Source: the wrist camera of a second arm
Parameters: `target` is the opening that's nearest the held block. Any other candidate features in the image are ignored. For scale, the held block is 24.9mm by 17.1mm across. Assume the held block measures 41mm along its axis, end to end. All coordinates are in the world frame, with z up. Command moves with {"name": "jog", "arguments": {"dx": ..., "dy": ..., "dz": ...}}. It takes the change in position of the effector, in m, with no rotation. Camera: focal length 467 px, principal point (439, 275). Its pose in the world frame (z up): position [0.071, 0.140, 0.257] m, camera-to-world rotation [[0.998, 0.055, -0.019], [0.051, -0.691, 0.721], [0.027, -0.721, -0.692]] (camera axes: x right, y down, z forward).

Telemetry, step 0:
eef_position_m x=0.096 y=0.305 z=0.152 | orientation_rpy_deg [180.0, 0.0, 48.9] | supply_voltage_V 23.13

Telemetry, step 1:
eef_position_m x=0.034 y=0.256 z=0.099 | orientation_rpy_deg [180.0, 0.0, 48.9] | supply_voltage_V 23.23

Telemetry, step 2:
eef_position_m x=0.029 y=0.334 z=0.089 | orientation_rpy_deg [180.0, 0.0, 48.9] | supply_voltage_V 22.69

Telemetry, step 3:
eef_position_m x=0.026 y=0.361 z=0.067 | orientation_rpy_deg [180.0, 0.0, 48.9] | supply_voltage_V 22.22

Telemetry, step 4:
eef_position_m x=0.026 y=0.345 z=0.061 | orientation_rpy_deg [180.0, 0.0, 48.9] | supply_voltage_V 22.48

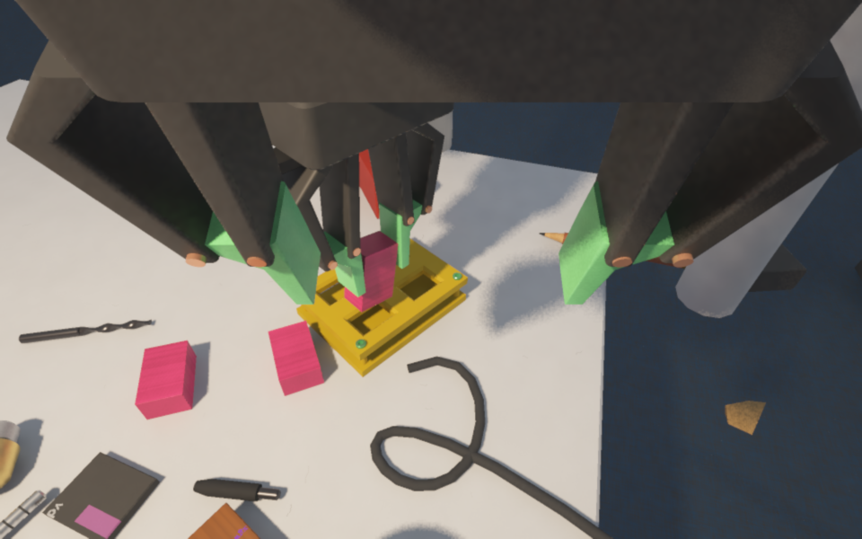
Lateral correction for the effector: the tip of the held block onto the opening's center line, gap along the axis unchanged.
{"name": "jog", "arguments": {"dx": 0.000, "dy": 0.000, "dz": 0.000}}

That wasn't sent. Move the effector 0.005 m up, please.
{"name": "jog", "arguments": {"dx": 0.000, "dy": 0.000, "dz": 0.005}}

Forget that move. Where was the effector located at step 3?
x=0.026 y=0.361 z=0.067
